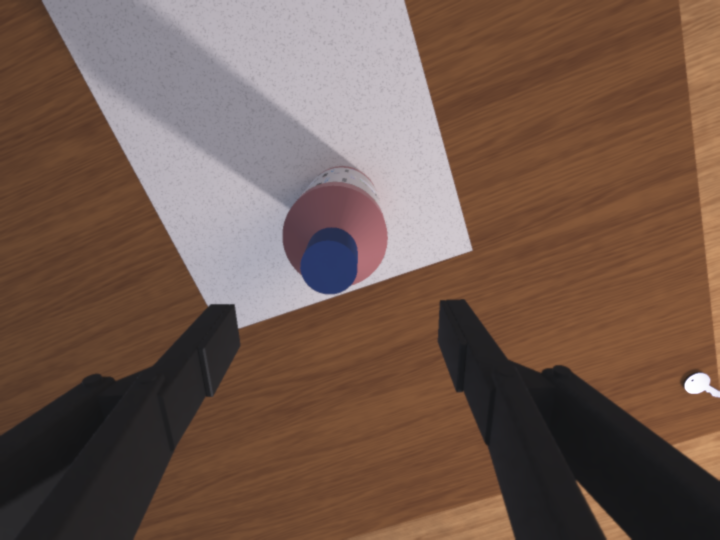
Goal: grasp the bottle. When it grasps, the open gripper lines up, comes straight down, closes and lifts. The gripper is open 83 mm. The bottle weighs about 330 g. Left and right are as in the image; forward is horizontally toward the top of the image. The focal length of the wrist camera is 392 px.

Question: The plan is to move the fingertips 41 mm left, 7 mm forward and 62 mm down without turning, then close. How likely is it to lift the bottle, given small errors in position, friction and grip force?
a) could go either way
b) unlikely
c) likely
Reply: b

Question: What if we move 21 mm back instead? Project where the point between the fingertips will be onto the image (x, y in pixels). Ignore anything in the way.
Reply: (339, 366)

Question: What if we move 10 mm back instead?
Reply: (338, 344)

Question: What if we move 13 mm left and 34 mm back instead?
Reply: (309, 392)

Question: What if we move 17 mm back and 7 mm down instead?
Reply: (339, 350)

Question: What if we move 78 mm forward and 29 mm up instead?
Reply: (327, 120)

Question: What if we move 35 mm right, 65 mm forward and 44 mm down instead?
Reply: (415, 153)

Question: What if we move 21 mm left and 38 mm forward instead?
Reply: (280, 234)

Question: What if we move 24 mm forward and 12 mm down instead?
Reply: (337, 260)
